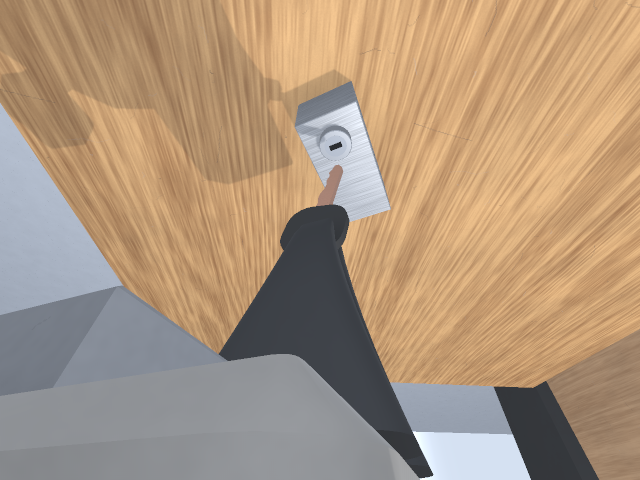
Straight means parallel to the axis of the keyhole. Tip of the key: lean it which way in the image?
Left
